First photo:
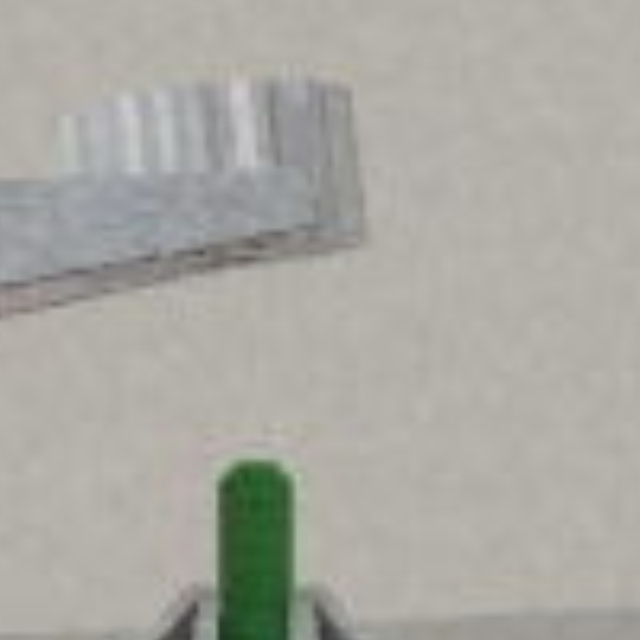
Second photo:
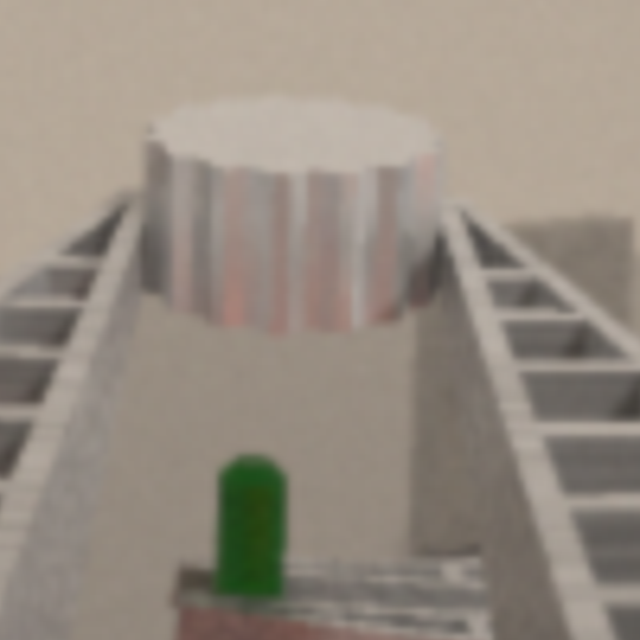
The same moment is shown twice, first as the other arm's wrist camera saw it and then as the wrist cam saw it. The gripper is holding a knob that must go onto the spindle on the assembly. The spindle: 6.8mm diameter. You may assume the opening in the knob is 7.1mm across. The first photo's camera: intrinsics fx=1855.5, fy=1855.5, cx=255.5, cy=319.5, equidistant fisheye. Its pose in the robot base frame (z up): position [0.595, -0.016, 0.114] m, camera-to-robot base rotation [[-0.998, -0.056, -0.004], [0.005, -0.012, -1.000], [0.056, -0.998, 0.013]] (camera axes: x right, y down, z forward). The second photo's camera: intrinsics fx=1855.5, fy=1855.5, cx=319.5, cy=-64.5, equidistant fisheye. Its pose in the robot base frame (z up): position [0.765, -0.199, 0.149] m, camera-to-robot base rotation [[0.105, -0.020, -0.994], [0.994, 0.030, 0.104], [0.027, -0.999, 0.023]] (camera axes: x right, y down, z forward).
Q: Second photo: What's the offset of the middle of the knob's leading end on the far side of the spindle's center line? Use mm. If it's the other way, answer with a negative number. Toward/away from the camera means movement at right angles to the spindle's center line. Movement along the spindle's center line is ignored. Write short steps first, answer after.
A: The second photo: leading end at (290,282), spindle at (252,460)
The first photo: leading end at (221,262), spindle at (255,462)
Let g be the gap along the axis, d the offset away from the second photo's camera, and s the offset to the right in the second photo
s ≈ 3.2 mm
In the second photo it looks 16.4 mm out along the axis: 0.95 g + 0.31 d = 16.4
In the first photo it looks -3.1 mm across the axis (right is positive): 1.0 d - 0.08 s = -3.1
Solving: g = 18.2 mm, d = -2.8 mm
Answer: -2.8
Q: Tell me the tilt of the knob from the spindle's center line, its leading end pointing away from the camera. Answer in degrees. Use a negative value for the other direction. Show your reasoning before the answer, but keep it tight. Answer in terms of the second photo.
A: If it were straight, the knob would be seen about 77° from end-on
It's seen about 71° from end-on
Its rear end leans 77 - 71 = 6° towards the camera, so its leading end points away from the camera
Answer: 6
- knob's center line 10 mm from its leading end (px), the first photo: (208,152)
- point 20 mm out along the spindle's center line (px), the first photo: (255,244)
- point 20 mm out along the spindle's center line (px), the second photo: (257,256)
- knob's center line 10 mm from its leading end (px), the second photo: (293,178)
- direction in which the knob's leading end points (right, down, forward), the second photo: [-0.03, 0.99, 0.15]
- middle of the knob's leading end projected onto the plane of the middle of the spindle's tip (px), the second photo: (286,470)
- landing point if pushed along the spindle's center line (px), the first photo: (221,464)
